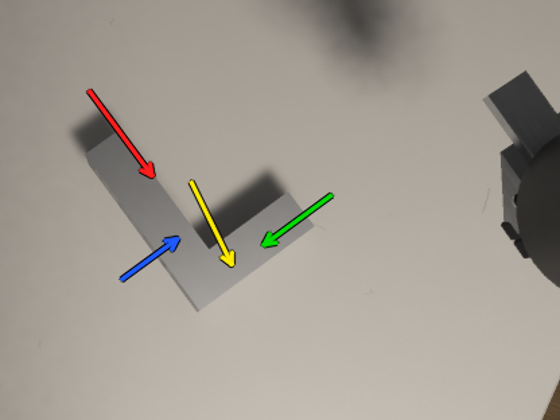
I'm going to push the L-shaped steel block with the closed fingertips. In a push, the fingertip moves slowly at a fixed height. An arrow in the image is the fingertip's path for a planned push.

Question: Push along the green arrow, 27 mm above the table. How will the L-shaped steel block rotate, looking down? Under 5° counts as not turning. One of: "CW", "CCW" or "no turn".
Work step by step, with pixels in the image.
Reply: The push goes from [330, 195] to [264, 244].
In the image, it goes mostly left.
The center of mass is at [192, 228].
The push's line passes below the center of mass.
Pushing left, below the center of mass, turns it clockwise.
Answer: CW
